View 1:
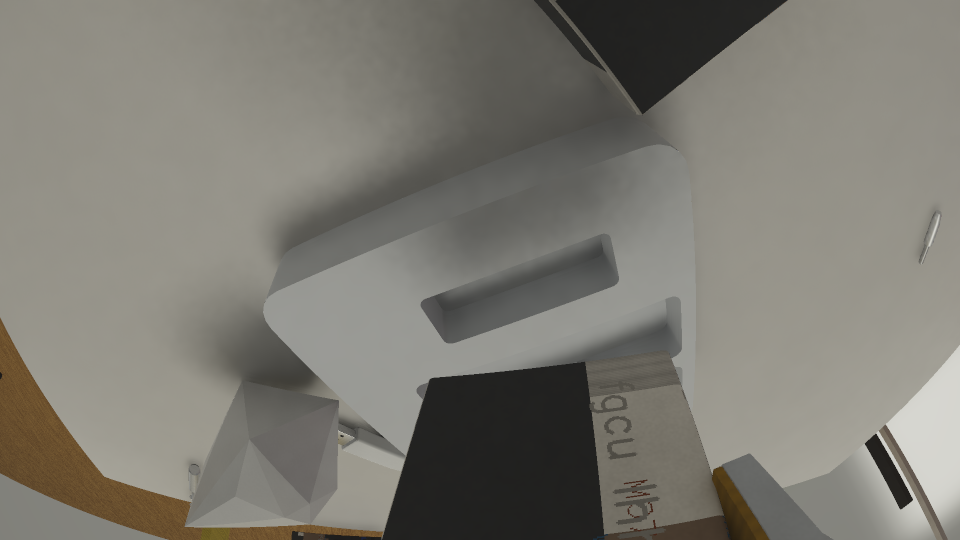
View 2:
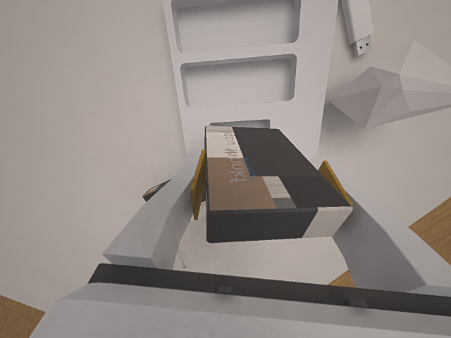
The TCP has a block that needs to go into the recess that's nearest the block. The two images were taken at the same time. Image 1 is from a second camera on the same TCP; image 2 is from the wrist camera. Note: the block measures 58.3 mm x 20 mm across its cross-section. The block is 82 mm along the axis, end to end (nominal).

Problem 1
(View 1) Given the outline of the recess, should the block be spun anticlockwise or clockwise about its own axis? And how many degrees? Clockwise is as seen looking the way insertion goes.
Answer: anticlockwise, 8 degrees
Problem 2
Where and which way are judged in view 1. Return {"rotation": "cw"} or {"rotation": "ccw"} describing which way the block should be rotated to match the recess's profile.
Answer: {"rotation": "ccw"}
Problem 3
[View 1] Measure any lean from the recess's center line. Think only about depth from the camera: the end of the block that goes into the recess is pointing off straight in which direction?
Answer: Away from the camera
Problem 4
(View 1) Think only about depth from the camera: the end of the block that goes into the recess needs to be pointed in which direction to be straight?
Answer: Toward the camera
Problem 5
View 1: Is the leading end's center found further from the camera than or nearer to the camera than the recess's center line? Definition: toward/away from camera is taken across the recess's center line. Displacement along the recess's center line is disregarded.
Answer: further
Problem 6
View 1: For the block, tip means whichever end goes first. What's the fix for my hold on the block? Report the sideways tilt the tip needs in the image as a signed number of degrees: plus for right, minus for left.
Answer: -9°
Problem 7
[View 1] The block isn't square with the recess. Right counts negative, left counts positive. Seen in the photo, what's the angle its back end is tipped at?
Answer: 9°
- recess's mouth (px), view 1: [522, 292]
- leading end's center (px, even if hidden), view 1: [551, 394]
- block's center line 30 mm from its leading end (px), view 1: [552, 495]
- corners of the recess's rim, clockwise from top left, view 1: [417, 301], [609, 231], [620, 283], [446, 345]
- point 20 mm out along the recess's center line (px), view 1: [536, 340]
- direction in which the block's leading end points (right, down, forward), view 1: [0.10, -0.46, 0.88]
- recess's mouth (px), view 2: [239, 132]
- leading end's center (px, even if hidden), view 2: [241, 138]
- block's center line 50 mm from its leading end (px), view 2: [258, 177]
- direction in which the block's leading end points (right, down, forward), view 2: [-0.11, -0.58, 0.81]
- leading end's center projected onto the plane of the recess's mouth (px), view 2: [239, 131]
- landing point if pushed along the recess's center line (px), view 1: [523, 294]
